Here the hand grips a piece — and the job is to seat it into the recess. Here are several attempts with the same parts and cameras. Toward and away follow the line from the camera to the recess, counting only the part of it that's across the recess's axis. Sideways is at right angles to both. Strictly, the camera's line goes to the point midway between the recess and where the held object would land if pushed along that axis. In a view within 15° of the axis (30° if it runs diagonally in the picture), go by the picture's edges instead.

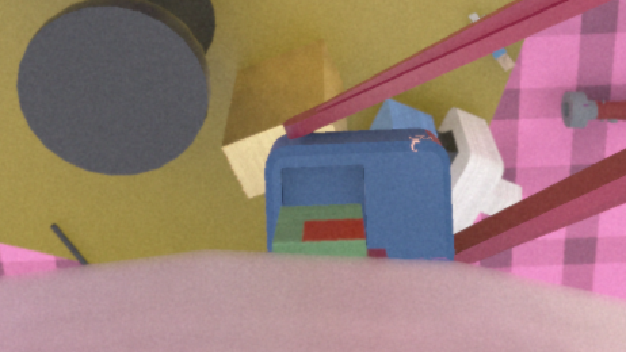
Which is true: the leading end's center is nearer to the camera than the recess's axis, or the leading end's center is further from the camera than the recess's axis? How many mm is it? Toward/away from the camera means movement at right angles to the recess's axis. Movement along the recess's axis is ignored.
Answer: 0 mm
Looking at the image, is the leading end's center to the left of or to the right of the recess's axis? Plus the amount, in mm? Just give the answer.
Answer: 0 mm
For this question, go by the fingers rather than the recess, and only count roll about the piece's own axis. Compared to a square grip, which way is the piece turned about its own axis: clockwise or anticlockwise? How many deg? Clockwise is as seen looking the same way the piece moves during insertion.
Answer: 0°
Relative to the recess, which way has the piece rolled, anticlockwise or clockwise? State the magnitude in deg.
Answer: 0°
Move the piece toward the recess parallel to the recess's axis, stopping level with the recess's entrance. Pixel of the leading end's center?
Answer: [324, 207]

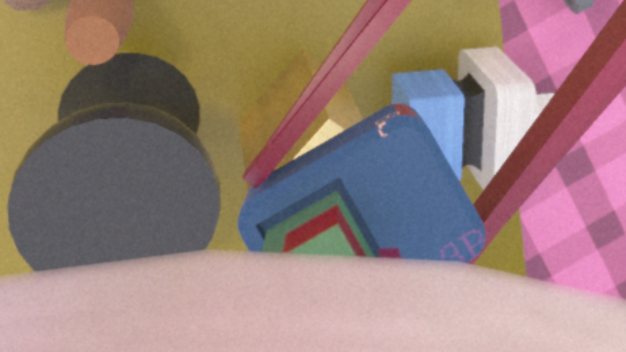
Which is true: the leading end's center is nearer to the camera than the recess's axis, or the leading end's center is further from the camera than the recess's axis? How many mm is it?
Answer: 0 mm
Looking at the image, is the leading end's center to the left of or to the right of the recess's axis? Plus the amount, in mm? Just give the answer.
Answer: 0 mm
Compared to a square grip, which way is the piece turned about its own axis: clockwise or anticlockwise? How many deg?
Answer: 27° anticlockwise
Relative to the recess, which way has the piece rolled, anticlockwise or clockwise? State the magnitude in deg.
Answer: 0°
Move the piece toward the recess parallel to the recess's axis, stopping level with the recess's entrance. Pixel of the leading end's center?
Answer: [322, 244]

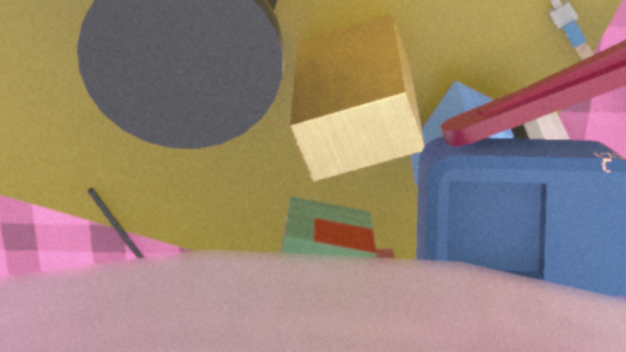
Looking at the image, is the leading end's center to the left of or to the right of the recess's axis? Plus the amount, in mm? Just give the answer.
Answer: 31 mm left
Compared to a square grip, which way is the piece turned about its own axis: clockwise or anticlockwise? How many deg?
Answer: 13° clockwise
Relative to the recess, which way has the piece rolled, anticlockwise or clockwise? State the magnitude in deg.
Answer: 10° clockwise
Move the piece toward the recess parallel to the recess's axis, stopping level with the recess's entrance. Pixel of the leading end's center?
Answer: [322, 242]

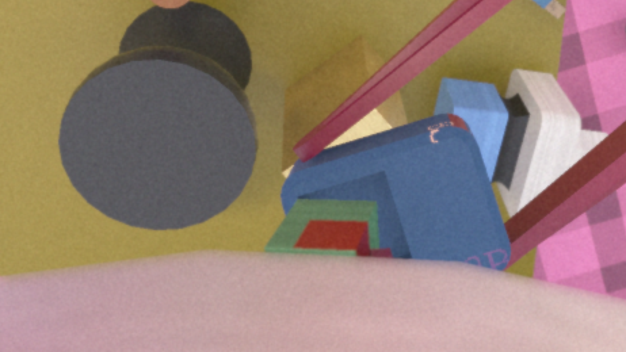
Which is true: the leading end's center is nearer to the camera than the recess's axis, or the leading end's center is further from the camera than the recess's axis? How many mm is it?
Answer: 0 mm
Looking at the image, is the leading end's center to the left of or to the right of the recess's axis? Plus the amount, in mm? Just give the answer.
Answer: 2 mm left
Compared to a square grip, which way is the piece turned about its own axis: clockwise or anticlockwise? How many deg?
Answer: 1° anticlockwise
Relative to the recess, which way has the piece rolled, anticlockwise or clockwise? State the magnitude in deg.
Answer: 15° clockwise
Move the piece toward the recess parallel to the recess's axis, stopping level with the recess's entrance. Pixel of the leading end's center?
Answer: [342, 223]

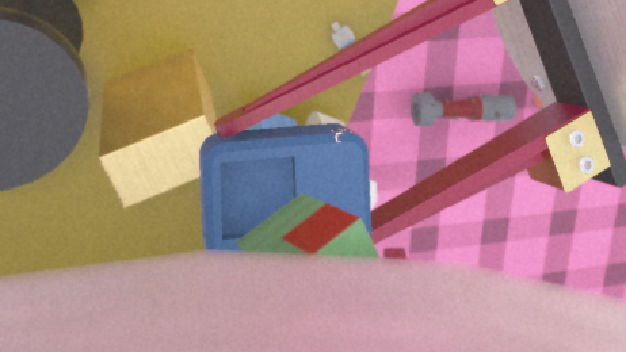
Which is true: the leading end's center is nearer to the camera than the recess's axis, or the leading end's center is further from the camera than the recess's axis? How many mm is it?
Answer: 2 mm nearer
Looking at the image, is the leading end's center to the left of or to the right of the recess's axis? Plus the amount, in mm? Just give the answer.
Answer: 0 mm
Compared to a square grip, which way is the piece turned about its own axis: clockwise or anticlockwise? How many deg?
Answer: 25° anticlockwise
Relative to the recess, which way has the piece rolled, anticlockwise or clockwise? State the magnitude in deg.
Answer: 25° anticlockwise
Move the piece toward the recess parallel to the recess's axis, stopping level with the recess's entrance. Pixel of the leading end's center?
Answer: [254, 192]

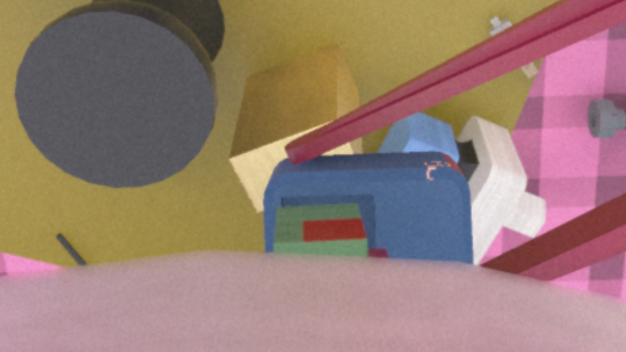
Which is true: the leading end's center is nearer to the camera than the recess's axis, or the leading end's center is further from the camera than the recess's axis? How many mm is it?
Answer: 2 mm nearer
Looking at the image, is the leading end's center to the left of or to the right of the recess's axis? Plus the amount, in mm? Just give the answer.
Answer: 2 mm left
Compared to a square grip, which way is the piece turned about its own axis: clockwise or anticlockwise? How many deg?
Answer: 0°
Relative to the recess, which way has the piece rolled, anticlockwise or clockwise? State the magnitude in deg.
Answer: 0°
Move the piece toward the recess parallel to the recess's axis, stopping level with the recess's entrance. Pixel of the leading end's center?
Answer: [320, 232]

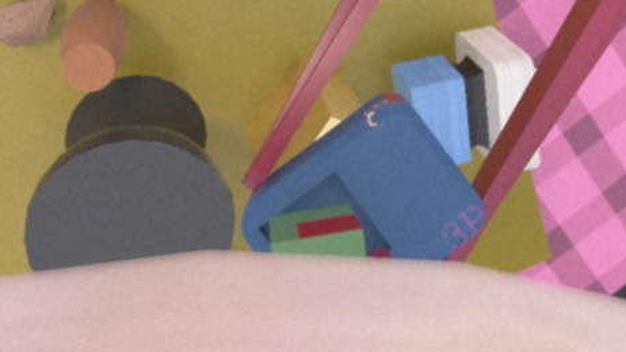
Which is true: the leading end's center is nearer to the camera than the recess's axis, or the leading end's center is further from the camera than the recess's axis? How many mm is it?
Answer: 1 mm further
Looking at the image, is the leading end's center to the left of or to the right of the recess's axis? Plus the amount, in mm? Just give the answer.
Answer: 2 mm left
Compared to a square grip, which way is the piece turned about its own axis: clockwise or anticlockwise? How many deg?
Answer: 6° anticlockwise
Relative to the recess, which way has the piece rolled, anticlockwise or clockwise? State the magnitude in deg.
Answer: 29° clockwise
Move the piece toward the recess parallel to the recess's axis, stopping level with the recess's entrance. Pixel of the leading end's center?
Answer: [314, 245]

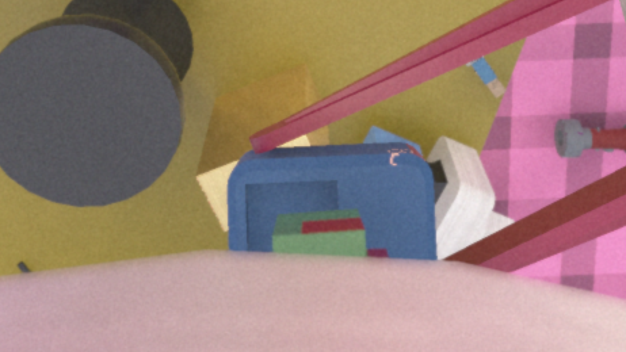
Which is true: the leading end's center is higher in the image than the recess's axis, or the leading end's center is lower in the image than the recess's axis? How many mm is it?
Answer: 2 mm lower
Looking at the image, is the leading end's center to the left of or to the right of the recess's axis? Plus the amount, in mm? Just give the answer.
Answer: 5 mm right
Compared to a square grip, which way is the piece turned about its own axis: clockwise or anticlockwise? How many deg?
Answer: 1° anticlockwise
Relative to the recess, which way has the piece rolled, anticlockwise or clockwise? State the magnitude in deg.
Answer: 1° anticlockwise
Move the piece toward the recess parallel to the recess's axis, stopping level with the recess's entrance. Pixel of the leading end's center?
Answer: [320, 242]
